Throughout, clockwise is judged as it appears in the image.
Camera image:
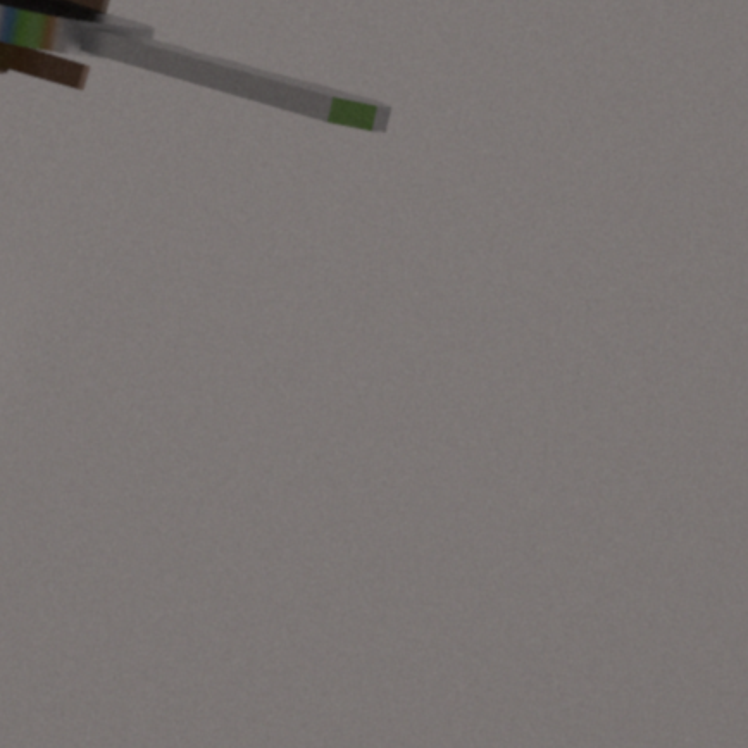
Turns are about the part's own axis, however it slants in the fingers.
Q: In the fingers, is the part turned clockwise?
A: no
